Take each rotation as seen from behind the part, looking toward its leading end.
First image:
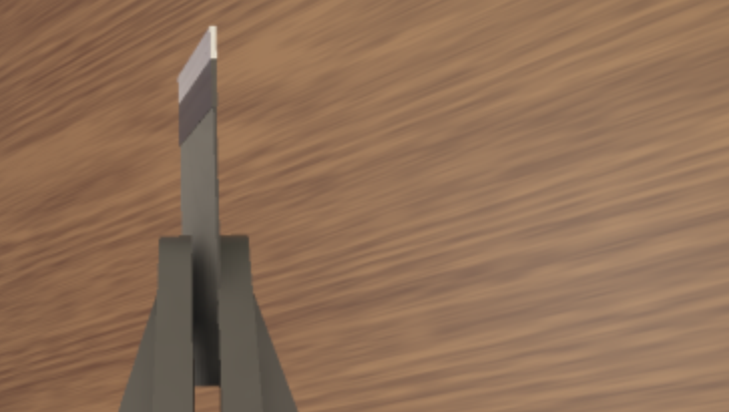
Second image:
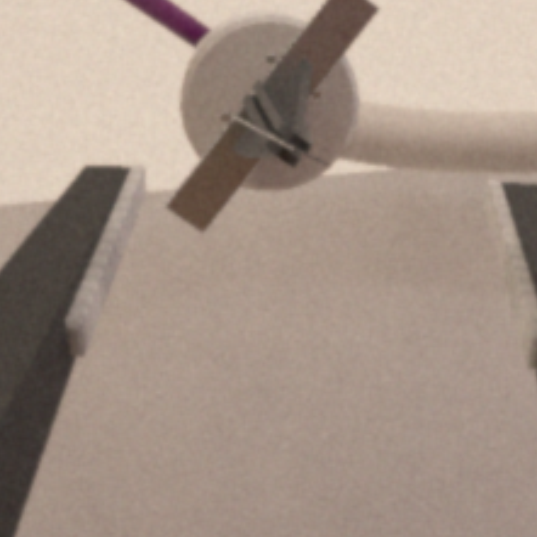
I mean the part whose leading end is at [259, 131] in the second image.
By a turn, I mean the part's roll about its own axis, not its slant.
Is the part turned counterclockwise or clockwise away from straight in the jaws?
clockwise
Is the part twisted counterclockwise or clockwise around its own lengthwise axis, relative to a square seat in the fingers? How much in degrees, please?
clockwise, 11 degrees
